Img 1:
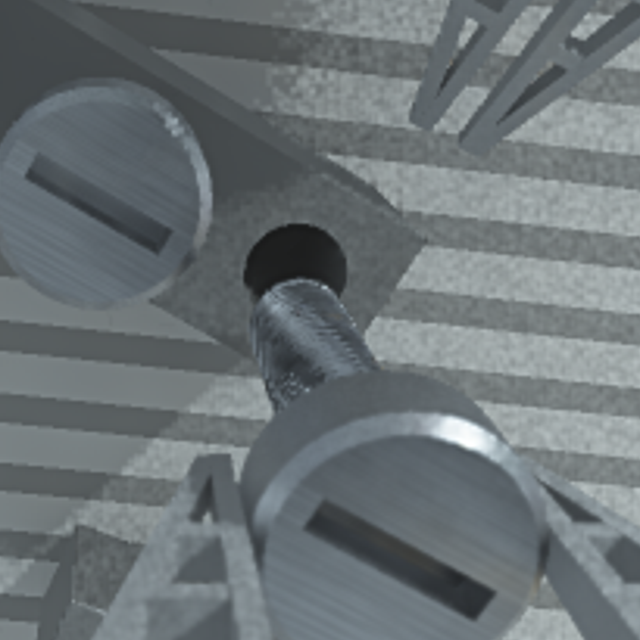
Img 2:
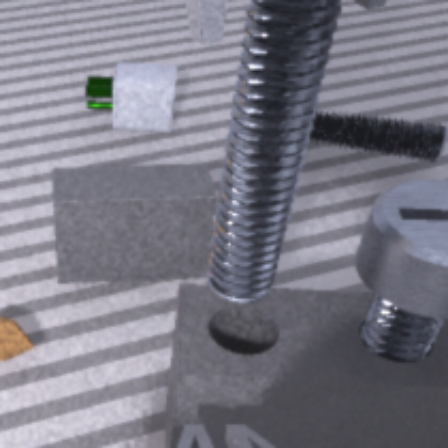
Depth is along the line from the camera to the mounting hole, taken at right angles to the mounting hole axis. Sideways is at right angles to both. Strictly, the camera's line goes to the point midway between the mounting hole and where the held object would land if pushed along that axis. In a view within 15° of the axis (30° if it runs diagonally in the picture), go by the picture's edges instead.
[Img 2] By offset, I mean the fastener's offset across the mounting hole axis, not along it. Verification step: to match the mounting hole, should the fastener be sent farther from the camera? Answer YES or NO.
NO
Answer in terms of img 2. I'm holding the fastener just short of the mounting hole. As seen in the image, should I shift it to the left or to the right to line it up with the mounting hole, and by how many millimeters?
To the right, 4.2 mm
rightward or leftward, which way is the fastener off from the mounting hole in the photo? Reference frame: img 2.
leftward
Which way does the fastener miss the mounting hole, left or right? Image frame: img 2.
left
